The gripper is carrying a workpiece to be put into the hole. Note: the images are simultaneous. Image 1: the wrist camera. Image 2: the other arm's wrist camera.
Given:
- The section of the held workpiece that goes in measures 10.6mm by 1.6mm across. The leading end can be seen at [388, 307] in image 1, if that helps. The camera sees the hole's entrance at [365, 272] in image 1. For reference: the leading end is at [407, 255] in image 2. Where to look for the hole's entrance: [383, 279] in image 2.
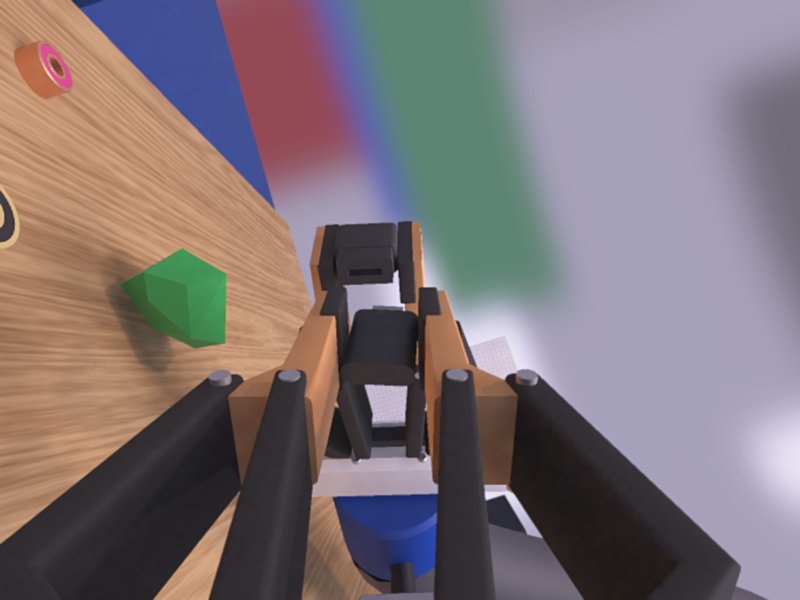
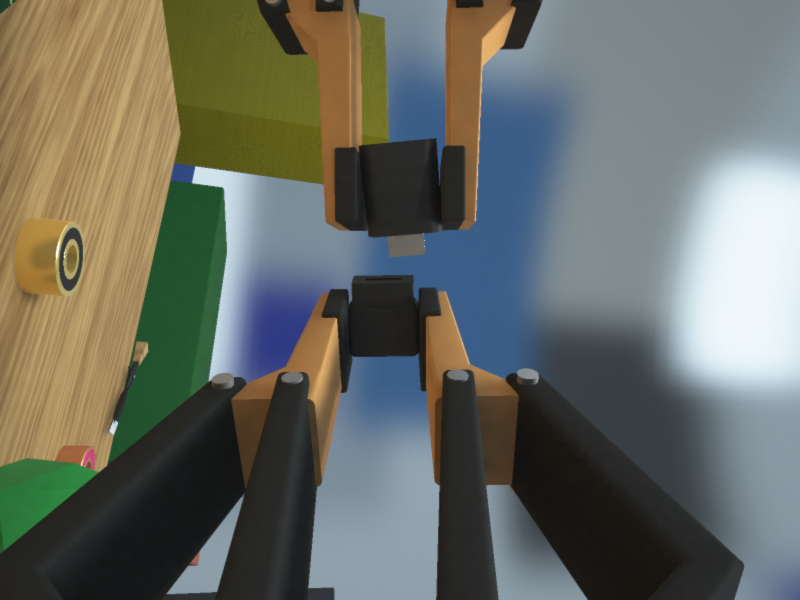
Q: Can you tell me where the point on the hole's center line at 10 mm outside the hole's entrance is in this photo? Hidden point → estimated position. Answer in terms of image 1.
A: [363, 289]
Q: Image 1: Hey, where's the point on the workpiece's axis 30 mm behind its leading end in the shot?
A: [378, 369]
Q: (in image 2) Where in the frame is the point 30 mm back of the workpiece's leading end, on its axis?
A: [398, 150]
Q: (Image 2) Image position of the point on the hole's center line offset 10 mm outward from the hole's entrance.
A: [382, 247]
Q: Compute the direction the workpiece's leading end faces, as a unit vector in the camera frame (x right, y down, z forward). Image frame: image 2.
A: [0.09, 0.96, 0.28]
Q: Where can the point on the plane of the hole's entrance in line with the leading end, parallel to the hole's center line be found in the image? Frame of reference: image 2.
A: [407, 285]
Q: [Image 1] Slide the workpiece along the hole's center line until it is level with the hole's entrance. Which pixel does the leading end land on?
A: [388, 291]
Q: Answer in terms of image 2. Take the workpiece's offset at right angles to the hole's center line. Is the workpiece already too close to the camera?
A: Yes
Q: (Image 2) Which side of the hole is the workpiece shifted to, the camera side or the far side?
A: The camera side, 8.8 mm.
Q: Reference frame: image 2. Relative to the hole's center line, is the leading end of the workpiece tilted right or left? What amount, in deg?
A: Right, 4 degrees
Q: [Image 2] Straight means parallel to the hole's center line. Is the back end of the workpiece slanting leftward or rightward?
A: It slants leftward.
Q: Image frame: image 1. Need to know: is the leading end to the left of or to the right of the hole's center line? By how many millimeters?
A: Right, 8.8 mm
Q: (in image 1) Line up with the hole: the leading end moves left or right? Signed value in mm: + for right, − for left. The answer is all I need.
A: -8.8
